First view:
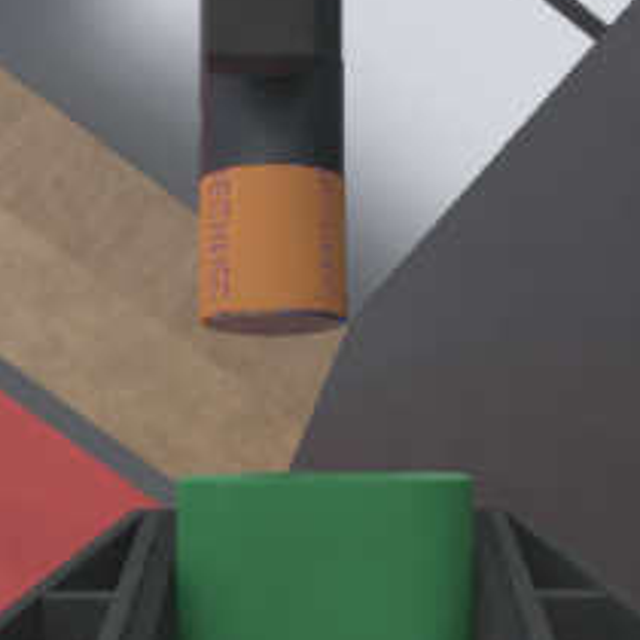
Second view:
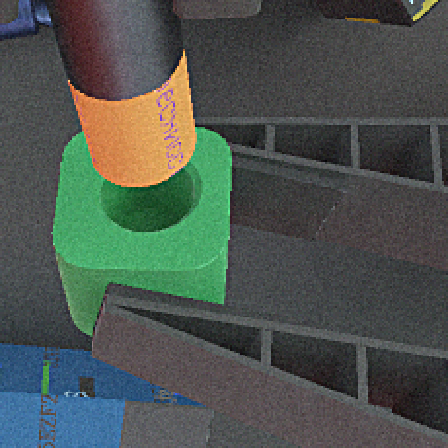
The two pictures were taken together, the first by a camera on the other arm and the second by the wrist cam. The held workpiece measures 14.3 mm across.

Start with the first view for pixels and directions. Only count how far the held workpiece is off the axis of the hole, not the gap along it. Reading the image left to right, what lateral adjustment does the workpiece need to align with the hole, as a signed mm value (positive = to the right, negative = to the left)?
+6 mm
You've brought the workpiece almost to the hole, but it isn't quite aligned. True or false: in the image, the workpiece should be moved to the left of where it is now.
False
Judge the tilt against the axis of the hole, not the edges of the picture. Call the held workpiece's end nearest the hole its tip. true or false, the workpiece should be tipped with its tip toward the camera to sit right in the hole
false
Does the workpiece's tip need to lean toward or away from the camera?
It needs to lean away from the camera.
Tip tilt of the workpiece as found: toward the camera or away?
As found, the tip is tilted 6° toward the camera.
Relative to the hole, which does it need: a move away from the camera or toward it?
away
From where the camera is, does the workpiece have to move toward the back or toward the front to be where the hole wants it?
back
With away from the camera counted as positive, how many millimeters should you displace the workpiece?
1 mm
